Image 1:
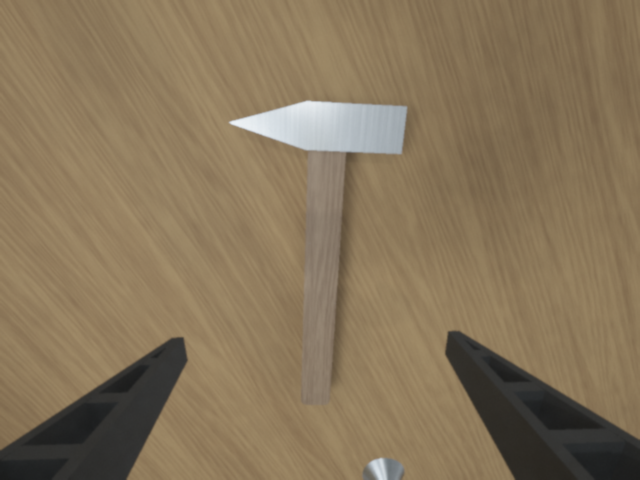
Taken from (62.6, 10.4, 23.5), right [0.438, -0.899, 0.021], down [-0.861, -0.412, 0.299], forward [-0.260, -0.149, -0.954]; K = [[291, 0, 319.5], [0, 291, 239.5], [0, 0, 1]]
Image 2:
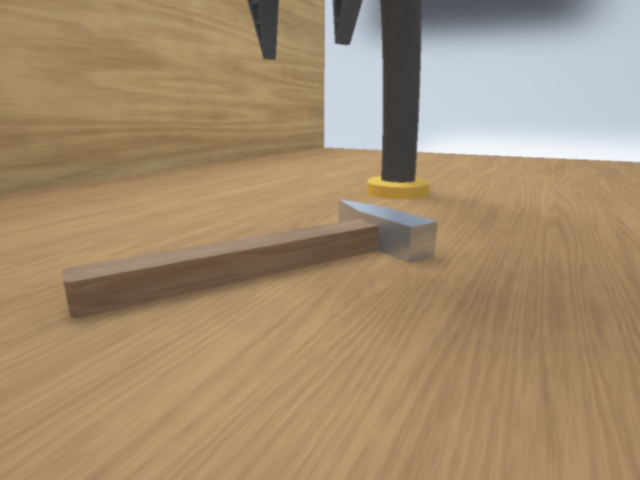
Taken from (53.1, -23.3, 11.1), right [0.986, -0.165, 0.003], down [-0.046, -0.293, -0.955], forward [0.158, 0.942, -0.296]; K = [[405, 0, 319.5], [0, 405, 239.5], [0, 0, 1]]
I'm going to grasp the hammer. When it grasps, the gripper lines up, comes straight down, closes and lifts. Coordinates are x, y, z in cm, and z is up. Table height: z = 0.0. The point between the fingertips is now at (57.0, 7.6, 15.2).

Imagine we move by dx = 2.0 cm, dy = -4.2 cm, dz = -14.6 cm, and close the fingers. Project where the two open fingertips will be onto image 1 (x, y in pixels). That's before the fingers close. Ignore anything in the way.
(318, 231) and (424, 229)

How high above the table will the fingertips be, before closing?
0.6 cm

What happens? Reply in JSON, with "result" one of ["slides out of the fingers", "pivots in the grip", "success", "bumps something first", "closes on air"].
{"result": "bumps something first"}

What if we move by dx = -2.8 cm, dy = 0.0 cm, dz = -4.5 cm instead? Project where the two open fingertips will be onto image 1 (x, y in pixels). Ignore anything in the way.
(205, 332) and (377, 328)

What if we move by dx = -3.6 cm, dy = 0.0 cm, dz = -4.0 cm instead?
(196, 351) and (371, 347)

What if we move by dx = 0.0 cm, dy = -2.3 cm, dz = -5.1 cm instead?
(270, 299) and (440, 295)
